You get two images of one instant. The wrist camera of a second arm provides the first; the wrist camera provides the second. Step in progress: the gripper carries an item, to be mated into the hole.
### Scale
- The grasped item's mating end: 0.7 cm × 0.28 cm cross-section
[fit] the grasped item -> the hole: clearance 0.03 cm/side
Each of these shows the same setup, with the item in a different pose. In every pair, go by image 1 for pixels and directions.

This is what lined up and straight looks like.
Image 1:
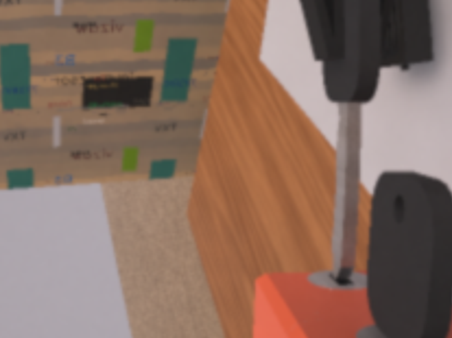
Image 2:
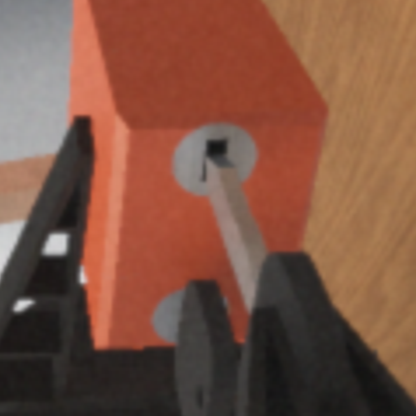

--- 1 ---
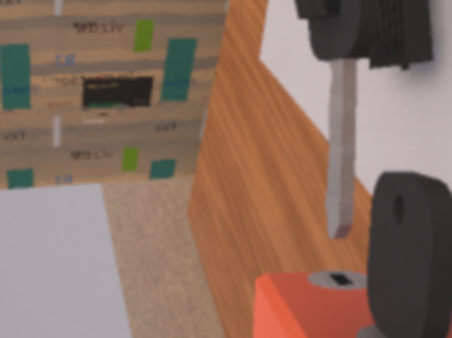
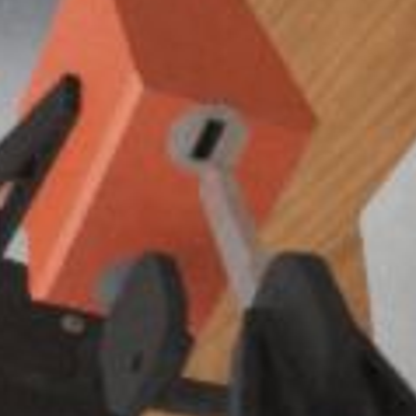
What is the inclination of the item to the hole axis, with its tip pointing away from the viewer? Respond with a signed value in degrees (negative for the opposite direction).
-1
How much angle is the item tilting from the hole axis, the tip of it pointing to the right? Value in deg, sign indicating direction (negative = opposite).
0
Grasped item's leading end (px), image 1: (337, 237)
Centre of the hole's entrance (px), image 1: (341, 279)
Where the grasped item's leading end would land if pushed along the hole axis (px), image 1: (334, 279)

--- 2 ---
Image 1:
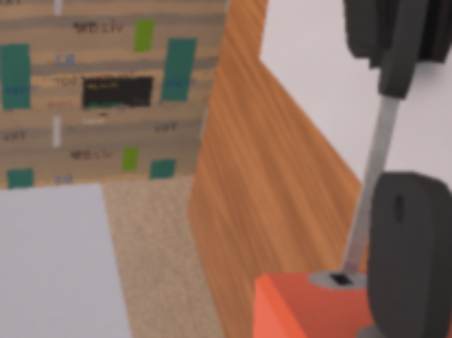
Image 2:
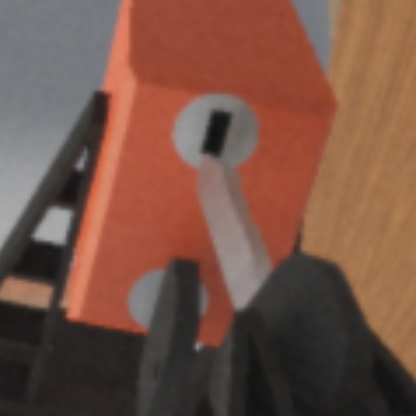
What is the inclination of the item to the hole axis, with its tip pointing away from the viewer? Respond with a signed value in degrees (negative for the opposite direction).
2
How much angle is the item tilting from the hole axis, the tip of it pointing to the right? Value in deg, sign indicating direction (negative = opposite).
-11
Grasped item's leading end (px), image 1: (347, 273)
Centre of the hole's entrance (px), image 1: (341, 279)
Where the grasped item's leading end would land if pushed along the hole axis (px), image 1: (346, 285)

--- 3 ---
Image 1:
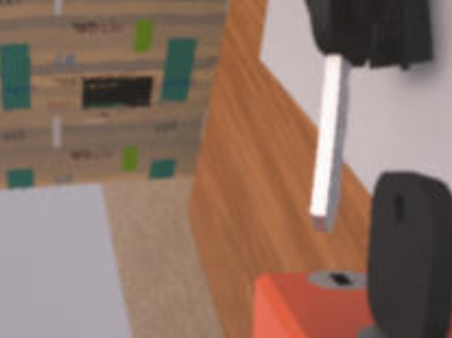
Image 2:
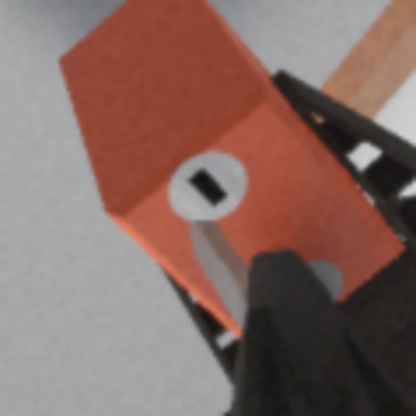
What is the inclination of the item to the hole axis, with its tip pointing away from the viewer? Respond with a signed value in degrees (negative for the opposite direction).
-10
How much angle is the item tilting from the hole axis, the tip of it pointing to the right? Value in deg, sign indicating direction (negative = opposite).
-5
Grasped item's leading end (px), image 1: (322, 231)
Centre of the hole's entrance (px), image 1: (341, 279)
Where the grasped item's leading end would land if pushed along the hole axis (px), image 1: (320, 278)

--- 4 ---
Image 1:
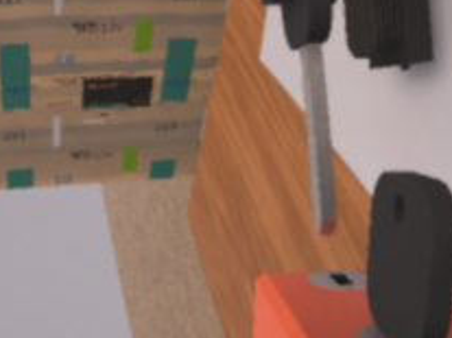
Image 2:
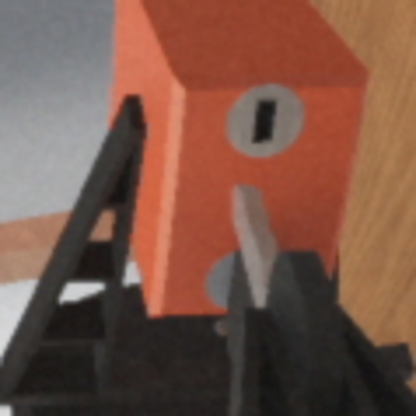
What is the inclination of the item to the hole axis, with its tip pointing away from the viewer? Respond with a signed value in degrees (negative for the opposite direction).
-2
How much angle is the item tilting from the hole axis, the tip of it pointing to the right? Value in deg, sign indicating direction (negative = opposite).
6
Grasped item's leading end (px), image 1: (325, 234)
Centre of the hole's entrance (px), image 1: (341, 279)
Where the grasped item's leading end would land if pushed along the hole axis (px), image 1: (322, 290)

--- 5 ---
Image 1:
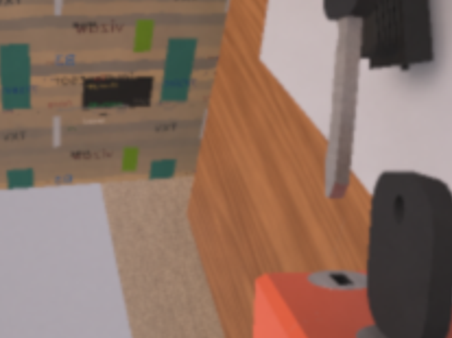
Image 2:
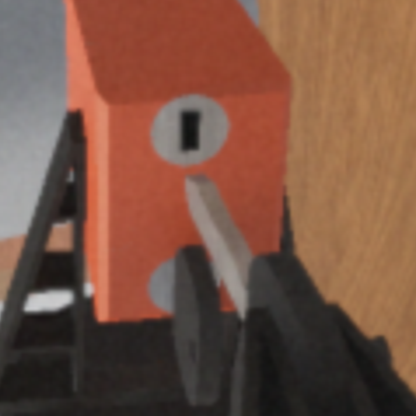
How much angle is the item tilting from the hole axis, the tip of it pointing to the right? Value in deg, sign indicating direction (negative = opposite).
-4
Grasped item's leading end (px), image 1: (334, 197)
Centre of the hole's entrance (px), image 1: (341, 279)
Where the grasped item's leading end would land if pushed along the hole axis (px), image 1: (329, 280)
